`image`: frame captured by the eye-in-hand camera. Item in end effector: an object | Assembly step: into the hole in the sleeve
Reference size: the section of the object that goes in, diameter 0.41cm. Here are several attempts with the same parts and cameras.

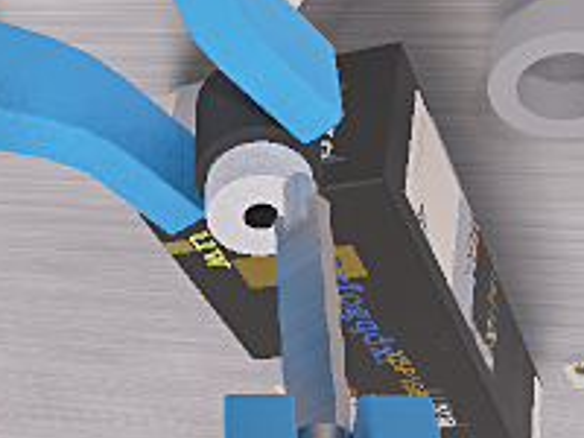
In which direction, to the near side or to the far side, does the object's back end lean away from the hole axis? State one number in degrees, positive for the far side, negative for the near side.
0.0

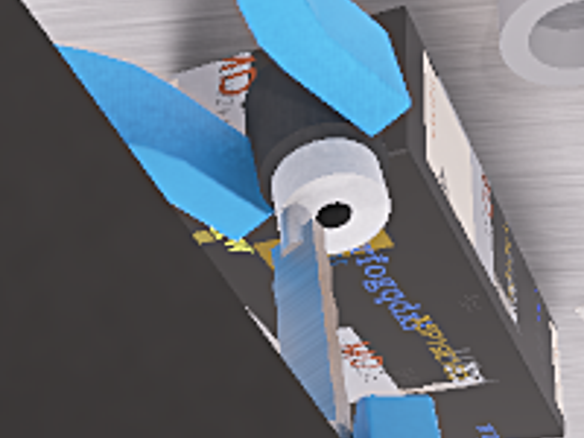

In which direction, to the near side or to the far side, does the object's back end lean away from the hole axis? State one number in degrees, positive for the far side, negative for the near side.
-10.2

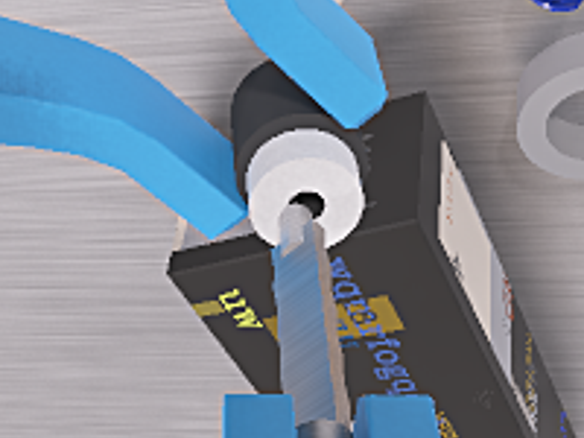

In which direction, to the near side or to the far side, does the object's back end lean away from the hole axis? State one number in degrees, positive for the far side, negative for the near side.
-0.4

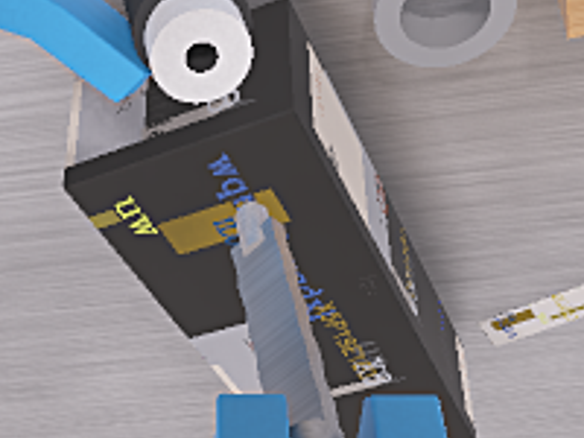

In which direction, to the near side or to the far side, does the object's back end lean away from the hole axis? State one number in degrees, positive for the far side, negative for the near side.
-0.8

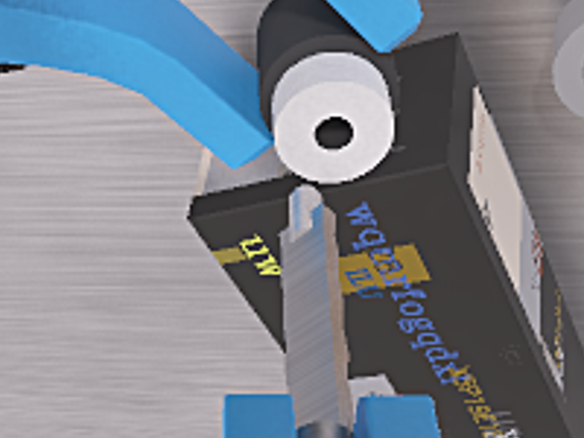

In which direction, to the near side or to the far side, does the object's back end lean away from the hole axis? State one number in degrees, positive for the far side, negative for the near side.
2.1

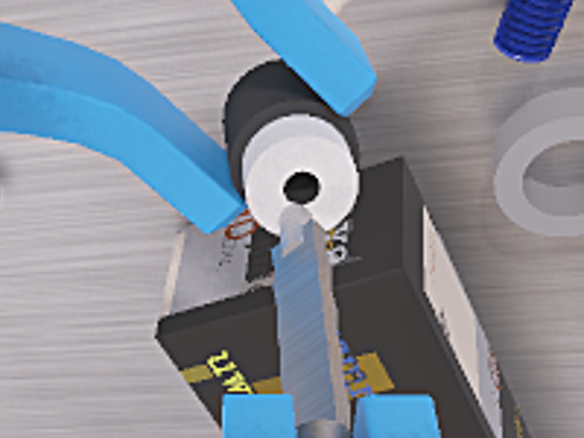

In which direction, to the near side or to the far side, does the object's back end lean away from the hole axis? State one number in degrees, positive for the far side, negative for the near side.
7.2

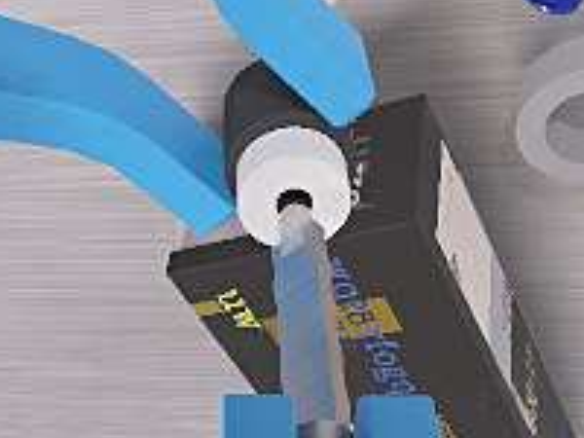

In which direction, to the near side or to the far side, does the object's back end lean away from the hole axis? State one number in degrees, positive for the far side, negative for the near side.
0.0
